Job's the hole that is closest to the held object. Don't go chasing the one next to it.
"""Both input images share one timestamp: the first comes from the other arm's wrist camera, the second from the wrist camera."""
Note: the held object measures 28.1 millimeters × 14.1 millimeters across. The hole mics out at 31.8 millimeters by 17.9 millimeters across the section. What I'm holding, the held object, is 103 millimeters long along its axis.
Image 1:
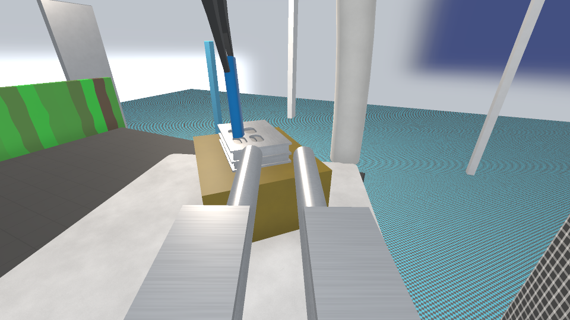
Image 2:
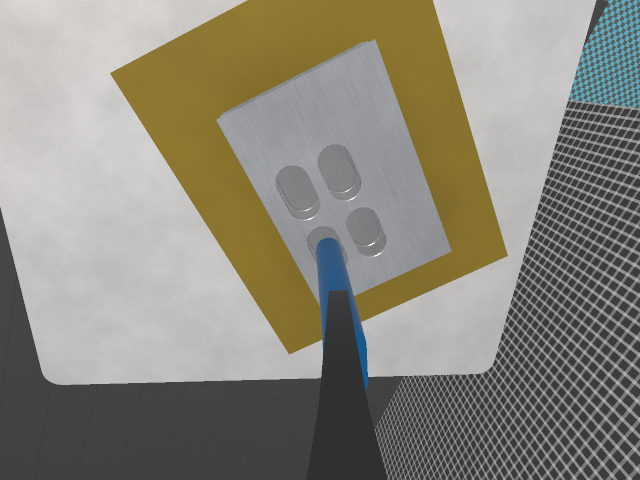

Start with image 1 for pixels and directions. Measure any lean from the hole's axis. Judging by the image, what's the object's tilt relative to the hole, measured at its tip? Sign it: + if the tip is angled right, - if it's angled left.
2°
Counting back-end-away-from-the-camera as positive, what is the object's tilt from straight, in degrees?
8 degrees
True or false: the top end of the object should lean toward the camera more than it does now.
True
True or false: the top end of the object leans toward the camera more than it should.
False
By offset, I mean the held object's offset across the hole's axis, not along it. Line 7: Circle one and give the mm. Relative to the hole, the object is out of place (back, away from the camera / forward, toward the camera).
Forward, toward the camera, 2.7 mm
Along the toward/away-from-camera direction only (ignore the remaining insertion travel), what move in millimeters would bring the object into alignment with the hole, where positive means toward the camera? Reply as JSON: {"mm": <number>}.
{"mm": -2.7}
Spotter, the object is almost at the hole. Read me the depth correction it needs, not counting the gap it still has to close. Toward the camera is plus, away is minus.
-2.7 mm
